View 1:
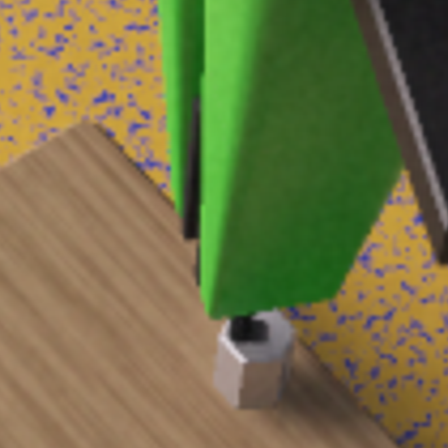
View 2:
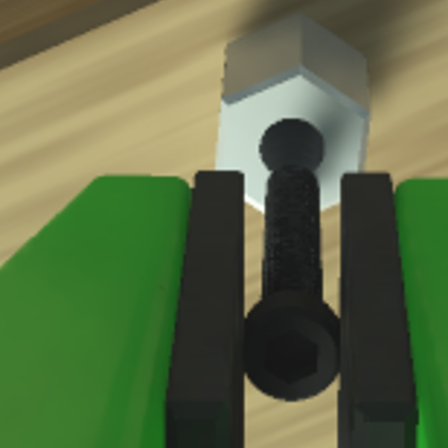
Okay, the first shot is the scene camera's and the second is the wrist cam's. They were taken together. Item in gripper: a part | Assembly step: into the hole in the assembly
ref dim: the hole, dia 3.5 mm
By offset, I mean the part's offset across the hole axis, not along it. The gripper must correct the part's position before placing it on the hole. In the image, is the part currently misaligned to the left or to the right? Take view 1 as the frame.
To the left
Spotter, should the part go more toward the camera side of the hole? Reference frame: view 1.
No
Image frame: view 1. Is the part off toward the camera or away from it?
toward
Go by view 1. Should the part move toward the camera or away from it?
away
